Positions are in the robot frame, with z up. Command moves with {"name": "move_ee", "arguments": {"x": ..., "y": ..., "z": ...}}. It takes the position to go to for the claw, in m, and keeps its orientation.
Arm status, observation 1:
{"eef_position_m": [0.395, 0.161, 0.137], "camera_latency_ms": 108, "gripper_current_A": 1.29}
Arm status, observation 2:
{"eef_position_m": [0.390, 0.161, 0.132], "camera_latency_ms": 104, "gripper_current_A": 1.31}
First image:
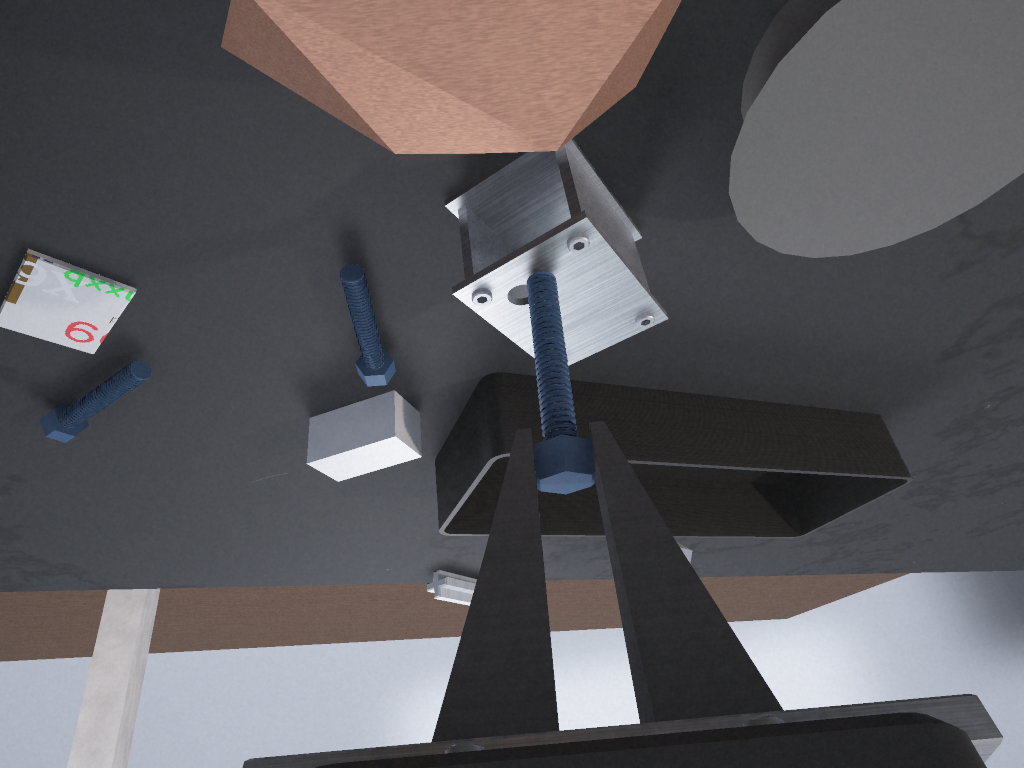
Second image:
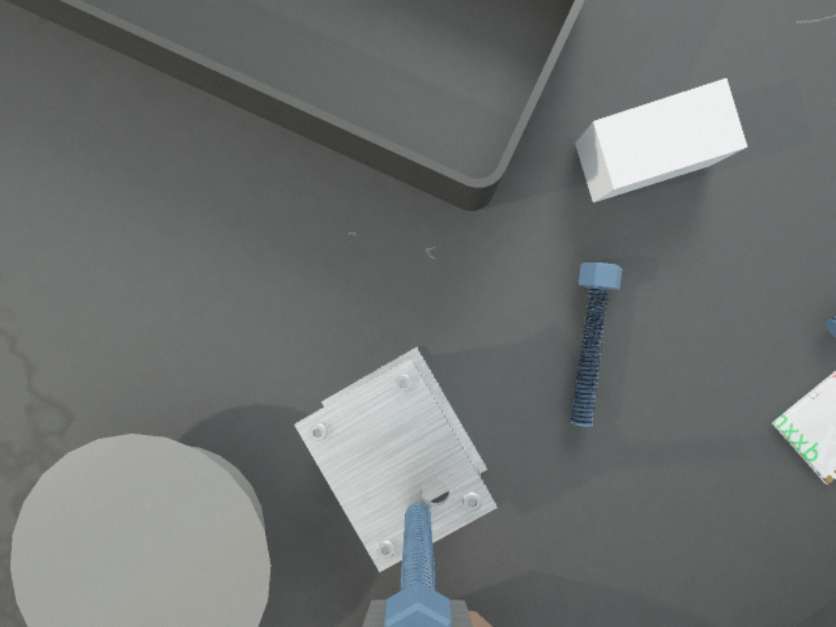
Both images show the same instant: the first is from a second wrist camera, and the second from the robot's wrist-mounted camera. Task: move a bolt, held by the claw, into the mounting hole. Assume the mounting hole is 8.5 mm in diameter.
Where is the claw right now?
[0.390, 0.161, 0.132]
